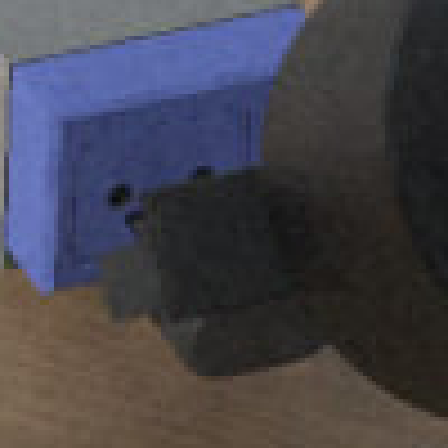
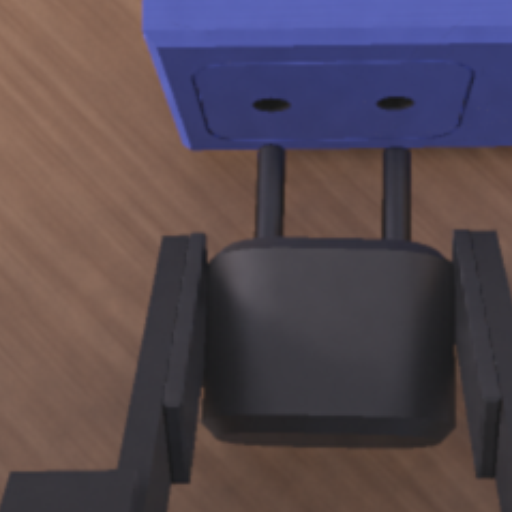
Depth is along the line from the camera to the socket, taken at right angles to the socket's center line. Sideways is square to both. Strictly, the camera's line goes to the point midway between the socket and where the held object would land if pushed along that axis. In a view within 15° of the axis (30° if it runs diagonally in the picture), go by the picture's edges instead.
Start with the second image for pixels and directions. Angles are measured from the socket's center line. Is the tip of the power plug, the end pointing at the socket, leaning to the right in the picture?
Yes
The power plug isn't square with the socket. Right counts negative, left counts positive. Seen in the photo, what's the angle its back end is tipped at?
2°
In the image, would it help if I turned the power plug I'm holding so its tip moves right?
No
